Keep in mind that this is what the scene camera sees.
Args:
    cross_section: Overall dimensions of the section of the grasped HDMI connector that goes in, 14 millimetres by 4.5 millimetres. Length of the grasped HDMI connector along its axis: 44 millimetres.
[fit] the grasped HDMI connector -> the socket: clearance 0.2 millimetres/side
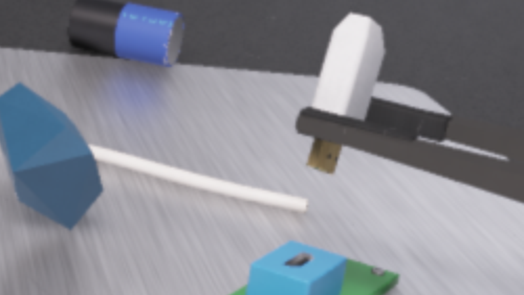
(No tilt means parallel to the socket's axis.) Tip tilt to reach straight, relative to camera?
19° away from the camera.
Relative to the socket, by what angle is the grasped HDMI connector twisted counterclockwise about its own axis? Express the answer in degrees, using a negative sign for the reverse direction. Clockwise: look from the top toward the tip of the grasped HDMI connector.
0
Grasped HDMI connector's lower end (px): (321, 170)
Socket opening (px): (299, 260)
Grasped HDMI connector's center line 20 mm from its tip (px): (341, 102)
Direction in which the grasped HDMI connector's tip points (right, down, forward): [-0.28, 0.96, 0.03]
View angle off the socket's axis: 70°
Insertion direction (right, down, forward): [-0.14, 0.93, 0.34]
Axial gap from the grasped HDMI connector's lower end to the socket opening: 27.0 mm
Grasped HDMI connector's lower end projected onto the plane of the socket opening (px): (305, 259)
